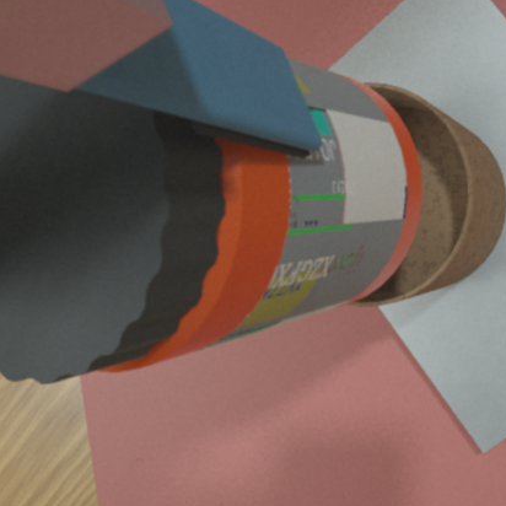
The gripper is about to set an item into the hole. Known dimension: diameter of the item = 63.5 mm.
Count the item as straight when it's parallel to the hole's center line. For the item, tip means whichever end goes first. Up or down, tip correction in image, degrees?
Down 4°

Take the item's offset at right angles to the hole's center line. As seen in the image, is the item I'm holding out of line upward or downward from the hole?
downward

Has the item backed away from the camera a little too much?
Yes

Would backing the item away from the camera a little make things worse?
Yes

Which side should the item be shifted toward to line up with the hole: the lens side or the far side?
the lens side

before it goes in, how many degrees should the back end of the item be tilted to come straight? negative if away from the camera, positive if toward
+6°
